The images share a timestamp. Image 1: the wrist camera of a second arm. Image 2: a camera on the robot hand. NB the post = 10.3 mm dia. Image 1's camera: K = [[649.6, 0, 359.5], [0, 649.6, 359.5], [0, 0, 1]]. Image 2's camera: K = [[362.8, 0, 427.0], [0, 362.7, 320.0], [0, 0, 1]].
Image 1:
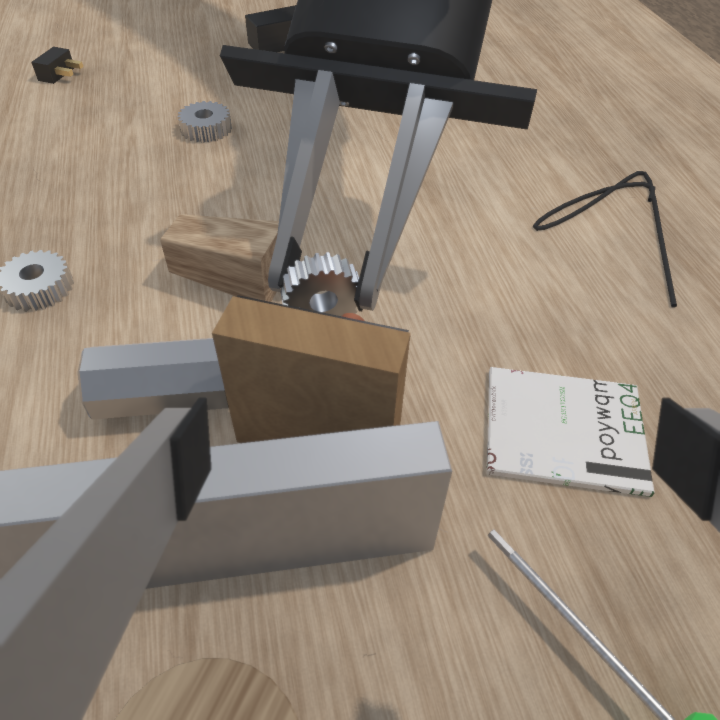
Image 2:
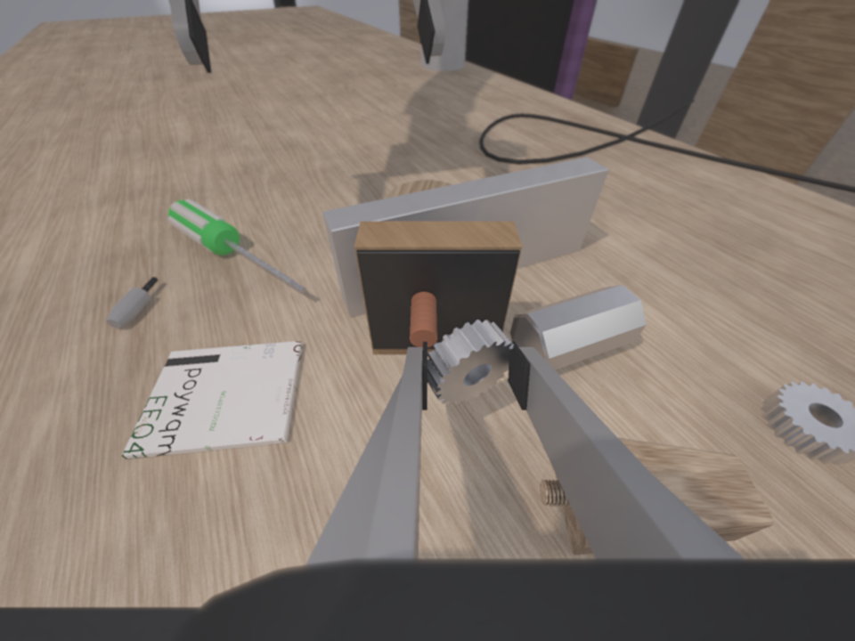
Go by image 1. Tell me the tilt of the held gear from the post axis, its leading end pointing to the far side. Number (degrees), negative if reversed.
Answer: -9
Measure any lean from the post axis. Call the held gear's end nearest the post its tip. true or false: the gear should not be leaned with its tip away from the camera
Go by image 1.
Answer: false
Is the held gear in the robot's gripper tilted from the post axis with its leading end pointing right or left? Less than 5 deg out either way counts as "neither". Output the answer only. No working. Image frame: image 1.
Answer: Right
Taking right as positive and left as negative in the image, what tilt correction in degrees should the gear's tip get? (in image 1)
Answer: -26°
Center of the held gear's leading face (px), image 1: x=323, y=301
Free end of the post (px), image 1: x=352, y=322
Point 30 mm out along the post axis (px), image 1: x=372, y=272
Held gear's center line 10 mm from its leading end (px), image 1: x=319, y=284
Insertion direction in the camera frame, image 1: [-0.26, 0.73, -0.63]
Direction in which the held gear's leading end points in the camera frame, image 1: [0.21, 0.74, -0.64]
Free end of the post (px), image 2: x=423, y=339
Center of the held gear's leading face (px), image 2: x=462, y=353
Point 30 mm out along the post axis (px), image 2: x=422, y=410
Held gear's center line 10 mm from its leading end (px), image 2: x=476, y=373
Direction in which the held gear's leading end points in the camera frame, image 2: [-0.45, -0.66, 0.61]
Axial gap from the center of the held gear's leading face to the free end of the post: 0.0074 m
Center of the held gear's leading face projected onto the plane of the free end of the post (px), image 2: x=460, y=337
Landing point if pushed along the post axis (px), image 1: x=318, y=314
